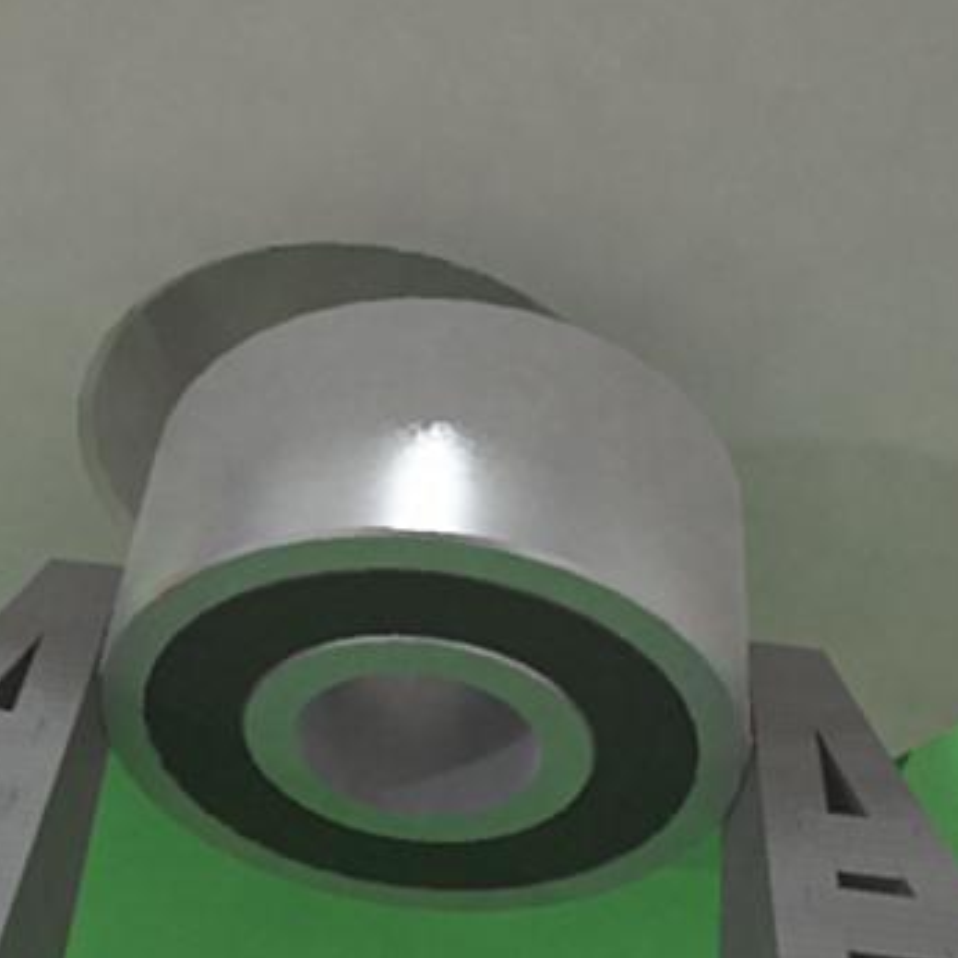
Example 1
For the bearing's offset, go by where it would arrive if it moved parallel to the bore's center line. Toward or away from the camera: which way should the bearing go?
Away from the camera

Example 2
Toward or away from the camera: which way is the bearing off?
Toward the camera

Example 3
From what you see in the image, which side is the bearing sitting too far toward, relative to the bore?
The right

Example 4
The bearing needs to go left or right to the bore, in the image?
Left

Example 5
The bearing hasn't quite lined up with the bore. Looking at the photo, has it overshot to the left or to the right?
It has overshot to the right.
